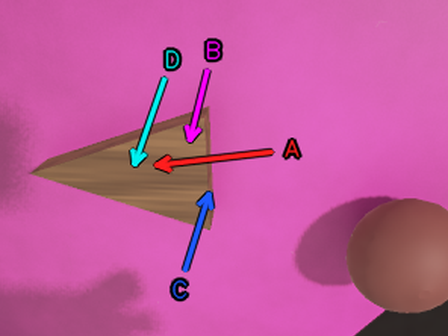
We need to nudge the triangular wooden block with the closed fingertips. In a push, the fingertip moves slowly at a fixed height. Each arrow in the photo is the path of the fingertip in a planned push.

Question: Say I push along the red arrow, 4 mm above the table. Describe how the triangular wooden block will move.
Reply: It slides along with almost no turn.

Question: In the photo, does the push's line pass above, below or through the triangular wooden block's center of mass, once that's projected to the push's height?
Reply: Through it

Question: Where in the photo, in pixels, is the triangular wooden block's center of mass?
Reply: (152, 170)

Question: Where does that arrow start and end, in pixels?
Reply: From (271, 152) to (157, 165)
